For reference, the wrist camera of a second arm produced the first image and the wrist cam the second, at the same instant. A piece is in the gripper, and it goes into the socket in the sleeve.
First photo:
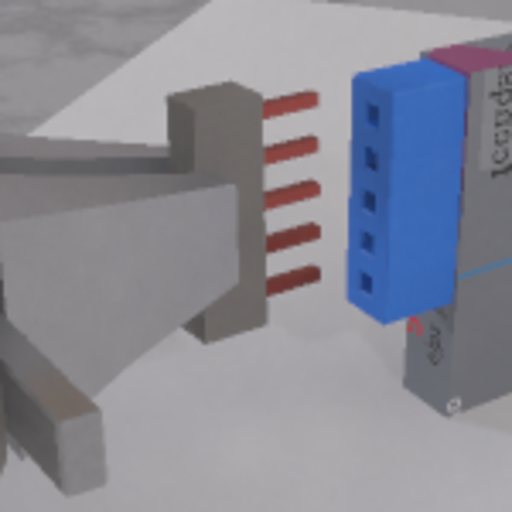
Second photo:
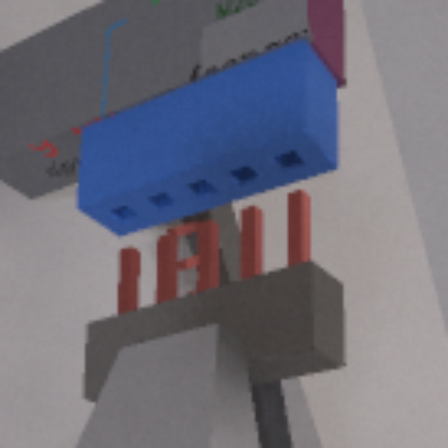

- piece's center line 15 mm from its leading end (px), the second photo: (207, 315)
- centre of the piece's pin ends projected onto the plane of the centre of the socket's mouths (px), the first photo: (358, 176)
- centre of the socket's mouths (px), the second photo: (201, 190)
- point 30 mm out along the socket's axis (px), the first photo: (218, 242)
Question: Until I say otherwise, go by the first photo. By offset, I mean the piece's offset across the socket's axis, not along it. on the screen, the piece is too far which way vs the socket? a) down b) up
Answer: b
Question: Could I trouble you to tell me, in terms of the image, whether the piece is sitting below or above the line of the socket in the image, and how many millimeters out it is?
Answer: Above, 4.8 mm
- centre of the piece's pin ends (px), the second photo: (209, 224)
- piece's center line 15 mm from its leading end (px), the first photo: (241, 207)
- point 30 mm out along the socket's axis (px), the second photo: (195, 363)
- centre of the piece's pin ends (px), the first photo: (315, 187)
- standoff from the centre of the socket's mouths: 8.9 mm
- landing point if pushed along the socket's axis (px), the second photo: (210, 174)
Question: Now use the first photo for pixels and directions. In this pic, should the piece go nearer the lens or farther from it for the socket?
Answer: Nearer
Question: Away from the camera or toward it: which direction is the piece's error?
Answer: Away from the camera.
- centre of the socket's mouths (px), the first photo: (368, 202)
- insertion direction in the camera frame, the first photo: [0.86, -0.18, 0.49]
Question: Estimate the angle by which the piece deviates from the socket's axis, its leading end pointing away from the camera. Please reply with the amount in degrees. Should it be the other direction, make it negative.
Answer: 1
